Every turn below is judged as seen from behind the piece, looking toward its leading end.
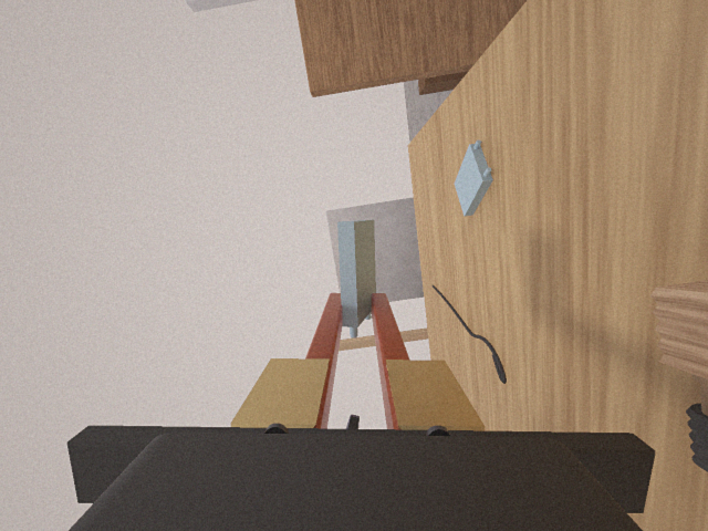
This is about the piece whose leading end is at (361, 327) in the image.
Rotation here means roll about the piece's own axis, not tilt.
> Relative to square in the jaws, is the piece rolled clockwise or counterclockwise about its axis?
clockwise

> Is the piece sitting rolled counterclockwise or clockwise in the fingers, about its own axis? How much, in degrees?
clockwise, 18°
